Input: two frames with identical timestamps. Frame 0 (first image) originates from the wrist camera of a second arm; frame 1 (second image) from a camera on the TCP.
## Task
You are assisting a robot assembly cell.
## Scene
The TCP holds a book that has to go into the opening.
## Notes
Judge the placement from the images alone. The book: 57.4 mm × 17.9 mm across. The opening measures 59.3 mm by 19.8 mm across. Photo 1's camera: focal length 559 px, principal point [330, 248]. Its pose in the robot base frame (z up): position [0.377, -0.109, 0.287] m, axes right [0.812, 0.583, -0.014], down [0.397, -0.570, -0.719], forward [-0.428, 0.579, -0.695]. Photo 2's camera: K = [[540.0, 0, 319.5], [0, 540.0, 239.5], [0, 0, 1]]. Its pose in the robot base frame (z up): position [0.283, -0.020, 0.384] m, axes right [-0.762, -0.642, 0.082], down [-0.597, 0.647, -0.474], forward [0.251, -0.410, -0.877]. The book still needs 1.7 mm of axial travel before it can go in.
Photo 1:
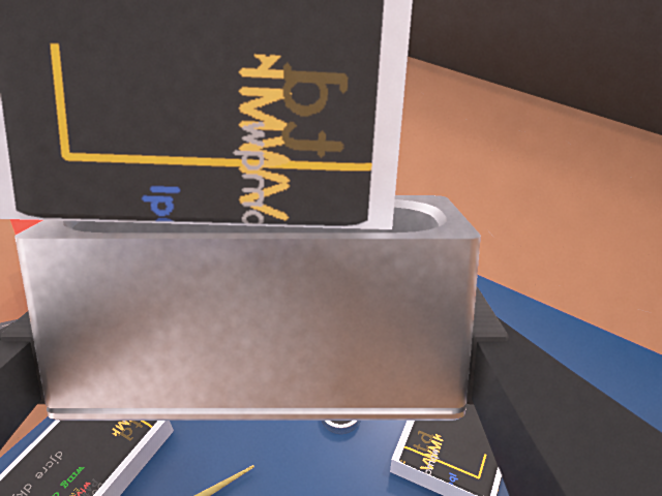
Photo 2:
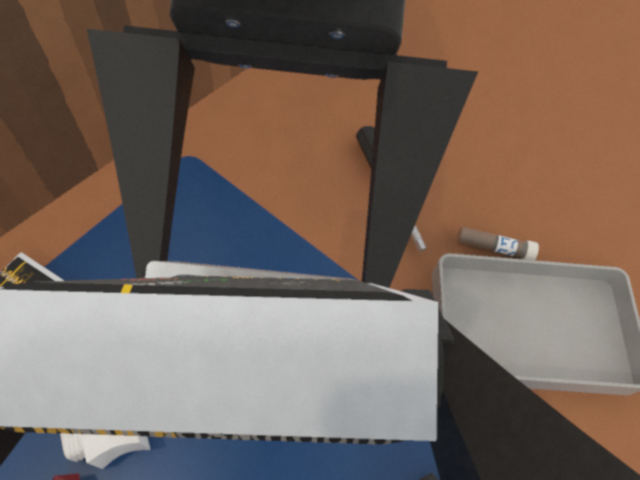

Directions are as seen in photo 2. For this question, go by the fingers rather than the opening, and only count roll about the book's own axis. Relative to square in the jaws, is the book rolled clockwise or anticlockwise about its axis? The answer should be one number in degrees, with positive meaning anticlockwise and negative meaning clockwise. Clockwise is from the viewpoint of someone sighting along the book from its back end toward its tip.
0
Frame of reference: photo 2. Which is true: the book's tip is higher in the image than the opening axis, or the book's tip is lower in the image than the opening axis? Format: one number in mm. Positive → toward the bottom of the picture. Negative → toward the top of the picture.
-3.2
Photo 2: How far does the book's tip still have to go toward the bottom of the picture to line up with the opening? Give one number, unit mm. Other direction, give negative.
3.2
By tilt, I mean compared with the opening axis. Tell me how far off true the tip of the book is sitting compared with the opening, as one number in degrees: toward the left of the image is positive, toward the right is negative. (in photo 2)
-3°
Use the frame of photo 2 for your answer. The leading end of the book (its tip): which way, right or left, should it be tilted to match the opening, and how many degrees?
Left, 3°
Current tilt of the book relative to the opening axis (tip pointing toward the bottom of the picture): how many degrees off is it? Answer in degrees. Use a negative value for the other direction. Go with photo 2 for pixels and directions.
1
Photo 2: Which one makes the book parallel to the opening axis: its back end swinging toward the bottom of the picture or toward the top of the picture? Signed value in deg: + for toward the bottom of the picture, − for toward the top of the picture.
1
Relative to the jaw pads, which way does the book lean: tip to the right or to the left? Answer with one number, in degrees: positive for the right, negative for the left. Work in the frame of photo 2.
2
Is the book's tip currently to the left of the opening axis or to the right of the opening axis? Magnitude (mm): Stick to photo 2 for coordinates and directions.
Right, 8.4 mm
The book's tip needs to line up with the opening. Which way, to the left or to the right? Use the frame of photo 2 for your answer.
Left
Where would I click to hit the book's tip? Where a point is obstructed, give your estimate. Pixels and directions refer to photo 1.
[204, 209]
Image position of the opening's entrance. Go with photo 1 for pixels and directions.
[258, 214]
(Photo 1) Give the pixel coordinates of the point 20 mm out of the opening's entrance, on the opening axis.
[253, 89]
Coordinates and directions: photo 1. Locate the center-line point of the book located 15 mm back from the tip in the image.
[202, 113]
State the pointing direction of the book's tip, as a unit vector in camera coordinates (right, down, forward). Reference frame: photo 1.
[-0.05, 0.95, 0.32]
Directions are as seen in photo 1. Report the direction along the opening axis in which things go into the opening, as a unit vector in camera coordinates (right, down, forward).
[0.00, 0.95, 0.31]
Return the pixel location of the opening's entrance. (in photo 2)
[253, 317]
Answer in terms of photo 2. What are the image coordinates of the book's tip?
[280, 307]
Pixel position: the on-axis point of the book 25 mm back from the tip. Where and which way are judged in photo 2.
[271, 313]
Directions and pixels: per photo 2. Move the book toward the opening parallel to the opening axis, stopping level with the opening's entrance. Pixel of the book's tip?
[280, 306]
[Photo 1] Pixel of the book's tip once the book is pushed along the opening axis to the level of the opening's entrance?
[205, 220]
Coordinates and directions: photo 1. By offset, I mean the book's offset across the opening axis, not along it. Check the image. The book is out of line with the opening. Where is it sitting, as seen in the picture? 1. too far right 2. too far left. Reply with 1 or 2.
2
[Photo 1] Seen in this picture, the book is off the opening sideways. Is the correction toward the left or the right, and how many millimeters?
Toward the right, 8.6 mm
